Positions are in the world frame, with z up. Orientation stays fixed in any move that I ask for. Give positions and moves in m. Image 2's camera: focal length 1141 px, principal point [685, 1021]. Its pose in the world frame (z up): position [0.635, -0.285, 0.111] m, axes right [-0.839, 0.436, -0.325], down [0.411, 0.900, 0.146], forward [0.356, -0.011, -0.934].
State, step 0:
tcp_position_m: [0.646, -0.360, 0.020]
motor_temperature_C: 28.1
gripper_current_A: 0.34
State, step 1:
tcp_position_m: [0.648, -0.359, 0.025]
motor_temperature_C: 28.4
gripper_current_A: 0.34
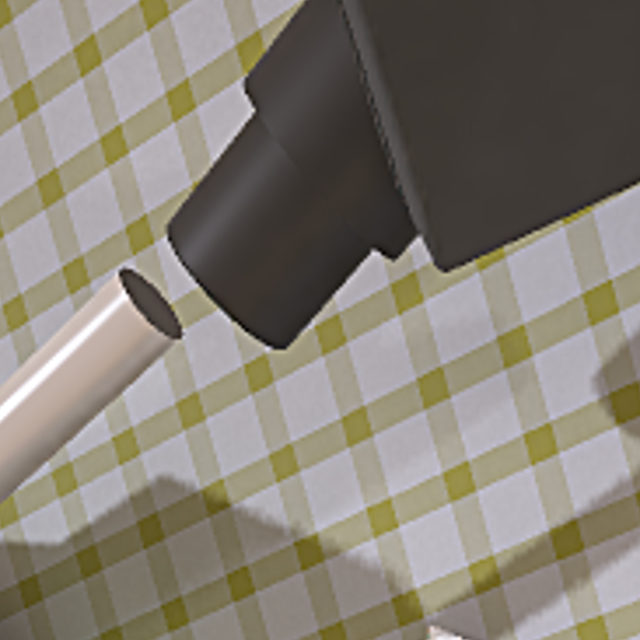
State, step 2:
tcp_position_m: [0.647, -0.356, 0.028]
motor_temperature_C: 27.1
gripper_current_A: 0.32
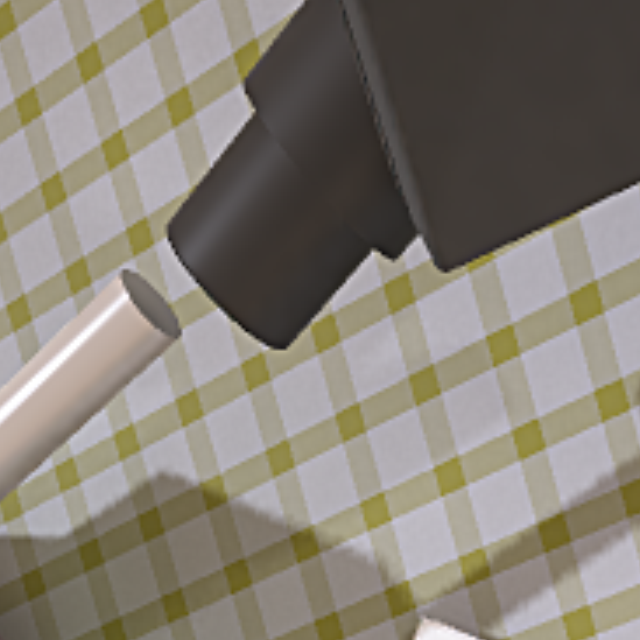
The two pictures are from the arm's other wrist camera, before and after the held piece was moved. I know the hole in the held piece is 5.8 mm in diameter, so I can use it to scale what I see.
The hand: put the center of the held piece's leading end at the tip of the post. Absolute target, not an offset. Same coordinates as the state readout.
[0.651, -0.356, 0.032]
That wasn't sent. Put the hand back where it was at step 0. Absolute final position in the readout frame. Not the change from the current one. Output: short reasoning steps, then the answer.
Now at [0.647, -0.356, 0.028]
Move by [-0.001, -0.004, -0.008]
x: 0.647 - 0.001 = 0.646
y: -0.356 - 0.004 = -0.360
z: 0.028 - 0.008 = 0.020
Answer: [0.646, -0.360, 0.020]
